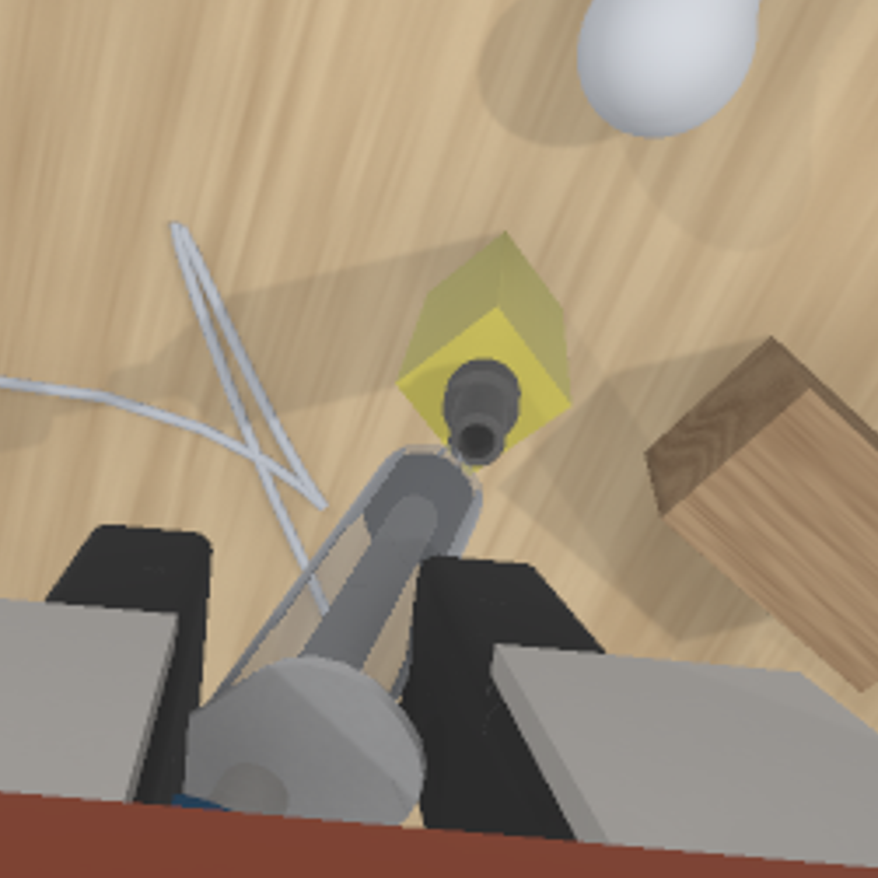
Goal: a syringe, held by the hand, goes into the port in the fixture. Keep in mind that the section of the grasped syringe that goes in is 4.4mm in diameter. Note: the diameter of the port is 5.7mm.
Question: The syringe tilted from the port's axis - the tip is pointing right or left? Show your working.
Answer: Tip at (450,455)
50 mm back along its center line: (371,592)
If it were straight, that would be at (423,607)
The difference has a component of 53.6 px left
At about 8.57 px/mm, that's 53.6 / 8.57 = 6.3 mm
Its tail end leans asin(6.3 / 50) = 7° that way, so its tip points right
So: right

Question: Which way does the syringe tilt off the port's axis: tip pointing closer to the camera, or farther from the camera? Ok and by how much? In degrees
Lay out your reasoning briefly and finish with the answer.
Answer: If it were straight, the syringe would be seen about 21° from end-on
It's seen about 21° from end-on
Its tail end leans 21 - 21 = 0°
So: 0°

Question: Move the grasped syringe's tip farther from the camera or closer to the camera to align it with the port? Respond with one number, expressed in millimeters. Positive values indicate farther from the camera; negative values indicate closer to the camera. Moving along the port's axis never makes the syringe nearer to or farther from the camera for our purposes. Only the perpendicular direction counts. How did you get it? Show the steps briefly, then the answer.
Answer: Tip at (450,455), port at (476,441)
Gap along the axis ≈ 0.4 mm
Pushed straight in, it lands at (450,454)
Its miss has a component of 16.7 px farther from the camera
Scale that way ≈ 6.14 px/mm
Offset = 16.7 / 6.14 = 2.7 mm
So: -2.7

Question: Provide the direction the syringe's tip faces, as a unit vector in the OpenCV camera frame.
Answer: [0.32, -0.45, 0.84]

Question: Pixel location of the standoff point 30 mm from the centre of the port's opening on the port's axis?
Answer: (466,519)
